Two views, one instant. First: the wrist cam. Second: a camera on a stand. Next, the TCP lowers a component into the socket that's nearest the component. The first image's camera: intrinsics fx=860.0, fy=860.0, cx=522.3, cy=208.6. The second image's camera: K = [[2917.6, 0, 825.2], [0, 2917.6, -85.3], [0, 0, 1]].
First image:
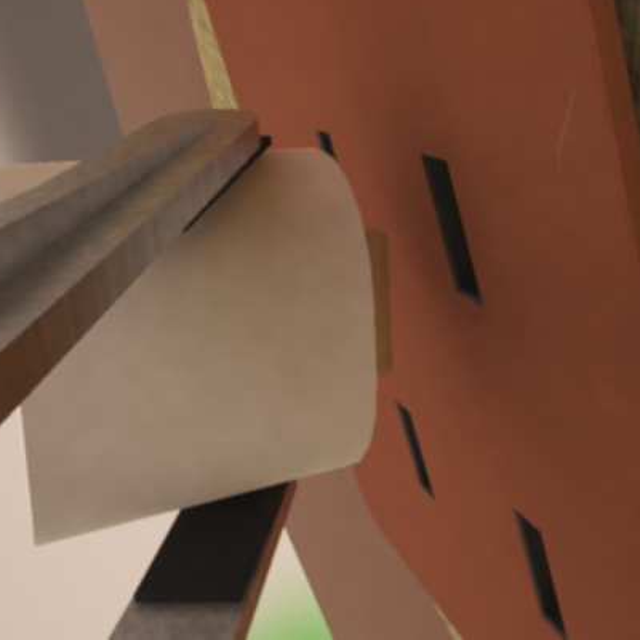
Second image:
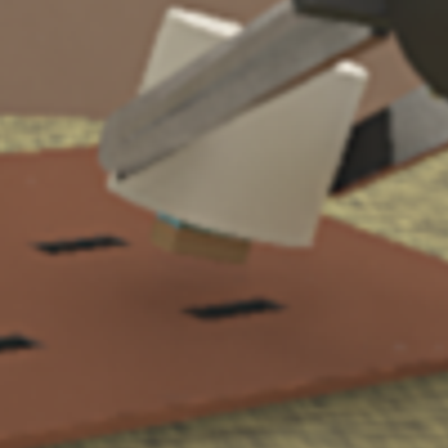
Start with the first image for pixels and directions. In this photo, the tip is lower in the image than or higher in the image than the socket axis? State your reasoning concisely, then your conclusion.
Tip at [379, 296], socket at [451, 229]
Gap along the axis ≈ 10.9 mm
Pushed straight in, it lands at [448, 269]
Its miss has a component of 35.7 px toward the bottom of the picture
Scale that way ≈ 7.08 px/mm
Offset = 35.7 / 7.08 = 5.0 mm
Answer: Lower
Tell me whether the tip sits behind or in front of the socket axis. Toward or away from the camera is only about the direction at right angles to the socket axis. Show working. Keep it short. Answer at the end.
The first image: tip at [379, 296], socket at [451, 229]
The second image: tip at [196, 253], socket at [234, 309]
Let g be the gap along the axis, d the offset away from the first image's camera, and s the offset downward in the first image
s ≈ 5.0 mm
In the first image it looks 12.6 mm out along the axis: 0.94 g + 0.35 d - 0.01 s = 12.6
In the second image it looks -8.6 mm across the axis (right is positive): -0.86 d - 0.51 s = -8.6
Solving: g = 10.8 mm, d = 7.0 mm
Answer: Behind
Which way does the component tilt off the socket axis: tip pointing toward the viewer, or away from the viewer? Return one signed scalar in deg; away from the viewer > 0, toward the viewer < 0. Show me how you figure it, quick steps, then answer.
If it were straight, the component would be seen about 75° from end-on
It's seen about 68° from end-on
Its rear end leans 75 - 68 = 7° toward the viewer, so its tip points away from the viewer
Answer: 7
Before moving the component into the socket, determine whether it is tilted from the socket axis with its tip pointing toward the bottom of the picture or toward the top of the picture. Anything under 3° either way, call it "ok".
Down
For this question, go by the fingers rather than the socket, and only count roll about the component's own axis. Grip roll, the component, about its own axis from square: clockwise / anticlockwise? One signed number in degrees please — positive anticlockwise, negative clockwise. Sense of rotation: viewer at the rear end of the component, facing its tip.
10
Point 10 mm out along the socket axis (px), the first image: [385, 254]
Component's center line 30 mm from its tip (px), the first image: [148, 332]
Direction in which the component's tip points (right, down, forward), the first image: [0.84, -0.09, 0.53]
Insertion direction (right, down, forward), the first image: [0.84, -0.32, 0.43]
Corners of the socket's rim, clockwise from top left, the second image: [182, 310], [262, 298], [286, 308], [206, 320]
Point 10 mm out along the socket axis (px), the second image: [240, 260]
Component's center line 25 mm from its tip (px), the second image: [237, 134]
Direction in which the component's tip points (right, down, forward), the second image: [-0.32, 0.95, -0.03]
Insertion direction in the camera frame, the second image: [-0.13, 0.98, 0.13]
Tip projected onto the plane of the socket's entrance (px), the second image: [191, 306]
